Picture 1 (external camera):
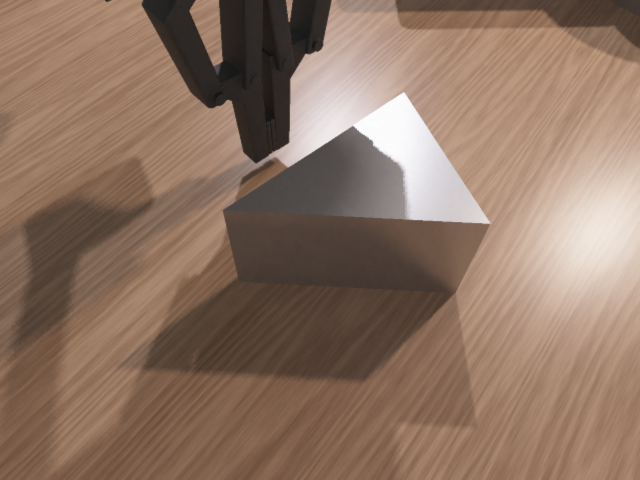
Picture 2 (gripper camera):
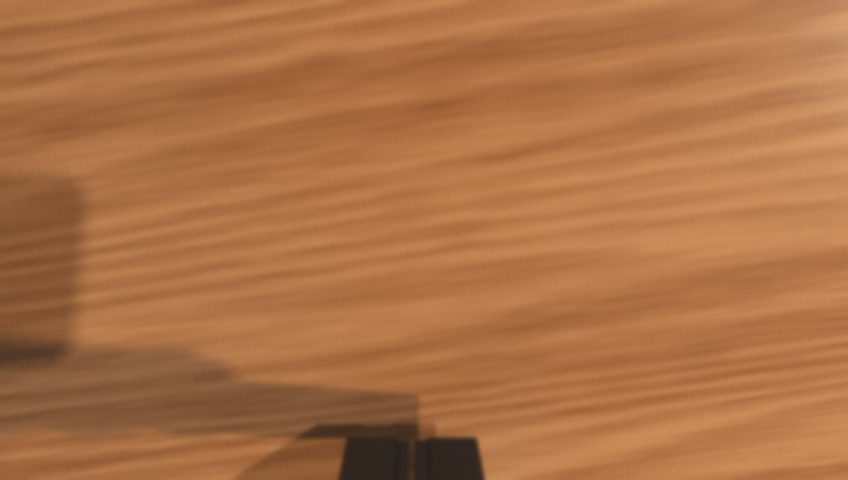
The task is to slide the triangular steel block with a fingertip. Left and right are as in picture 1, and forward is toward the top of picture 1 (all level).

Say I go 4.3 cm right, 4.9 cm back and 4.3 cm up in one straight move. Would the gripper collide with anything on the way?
Yes.
